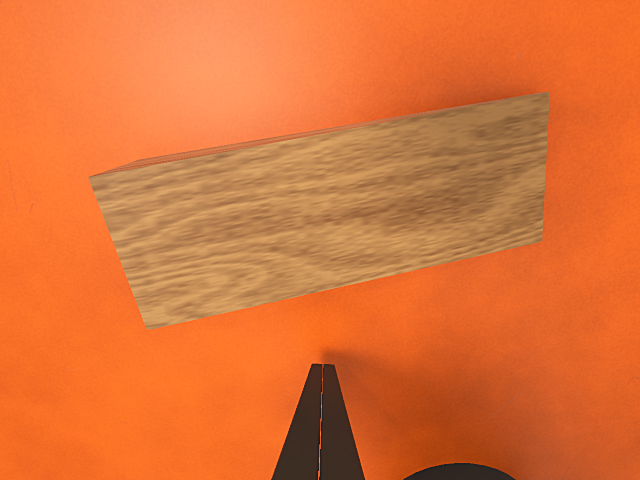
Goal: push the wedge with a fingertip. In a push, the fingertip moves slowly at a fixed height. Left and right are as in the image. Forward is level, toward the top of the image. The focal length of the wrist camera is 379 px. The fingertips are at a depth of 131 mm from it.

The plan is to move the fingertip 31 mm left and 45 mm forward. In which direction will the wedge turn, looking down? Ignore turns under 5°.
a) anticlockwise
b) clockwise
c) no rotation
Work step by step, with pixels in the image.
The push goes from (322, 376) to (222, 255).
In the image, it goes mostly up.
The center of mass is at (290, 215).
The push's line passes left of the center of mass.
Pushing up, left of the center of mass, turns it clockwise.
Answer: b

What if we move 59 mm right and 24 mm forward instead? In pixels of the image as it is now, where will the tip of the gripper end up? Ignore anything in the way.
(509, 318)
